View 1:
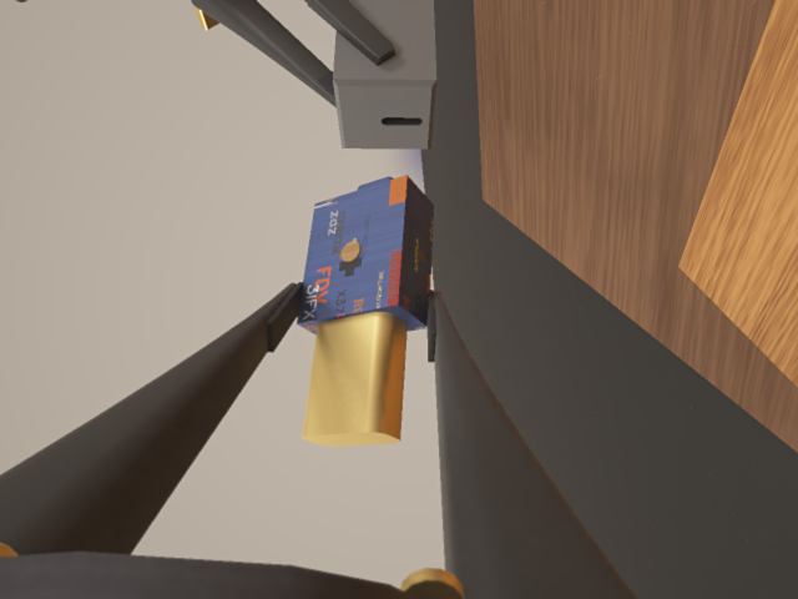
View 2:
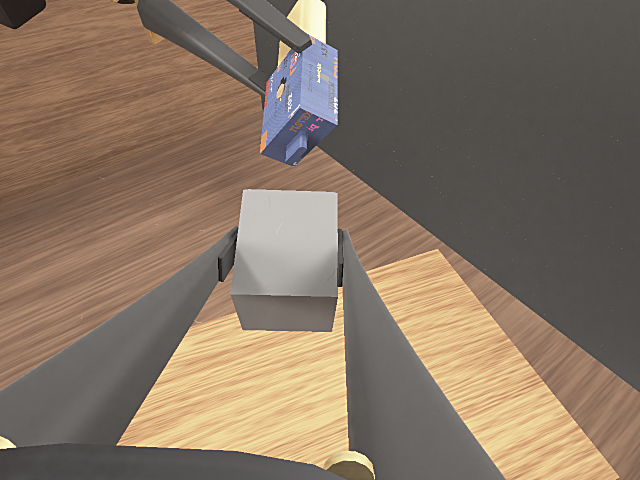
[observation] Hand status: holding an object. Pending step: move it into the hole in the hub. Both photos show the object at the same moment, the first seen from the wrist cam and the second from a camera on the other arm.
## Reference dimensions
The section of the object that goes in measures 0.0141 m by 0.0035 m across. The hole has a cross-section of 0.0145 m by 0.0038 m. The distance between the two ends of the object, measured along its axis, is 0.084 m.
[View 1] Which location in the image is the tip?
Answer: (376, 183)
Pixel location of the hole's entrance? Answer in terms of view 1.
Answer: (401, 121)
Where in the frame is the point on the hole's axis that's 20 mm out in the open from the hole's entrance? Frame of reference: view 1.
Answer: (401, 167)
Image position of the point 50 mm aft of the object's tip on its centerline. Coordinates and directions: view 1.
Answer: (362, 323)
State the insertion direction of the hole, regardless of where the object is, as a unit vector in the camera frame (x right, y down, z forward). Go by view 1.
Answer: [-0.01, -0.90, 0.43]
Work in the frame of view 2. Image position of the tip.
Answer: (295, 155)
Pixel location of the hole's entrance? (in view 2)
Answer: (293, 221)
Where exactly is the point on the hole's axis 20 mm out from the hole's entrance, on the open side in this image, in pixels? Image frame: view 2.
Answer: (295, 181)
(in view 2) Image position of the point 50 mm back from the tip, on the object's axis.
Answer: (300, 68)
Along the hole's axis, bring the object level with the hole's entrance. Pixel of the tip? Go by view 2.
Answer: (293, 209)
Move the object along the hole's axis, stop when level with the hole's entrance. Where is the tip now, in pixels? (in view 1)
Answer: (377, 121)
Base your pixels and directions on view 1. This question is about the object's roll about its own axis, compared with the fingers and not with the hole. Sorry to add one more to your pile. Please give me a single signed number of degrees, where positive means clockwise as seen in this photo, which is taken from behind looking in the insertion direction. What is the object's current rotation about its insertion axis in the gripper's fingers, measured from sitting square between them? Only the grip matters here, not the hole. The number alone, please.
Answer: -31
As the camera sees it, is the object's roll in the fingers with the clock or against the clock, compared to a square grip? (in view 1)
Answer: against the clock
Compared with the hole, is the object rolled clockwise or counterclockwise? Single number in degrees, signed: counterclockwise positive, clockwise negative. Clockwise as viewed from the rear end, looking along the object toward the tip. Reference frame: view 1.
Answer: 31
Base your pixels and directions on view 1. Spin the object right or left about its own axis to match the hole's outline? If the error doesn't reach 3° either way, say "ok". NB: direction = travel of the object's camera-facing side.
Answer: Right
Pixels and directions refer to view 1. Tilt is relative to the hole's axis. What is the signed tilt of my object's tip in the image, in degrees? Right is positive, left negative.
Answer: 4°
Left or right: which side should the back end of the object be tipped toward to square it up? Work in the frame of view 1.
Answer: Right
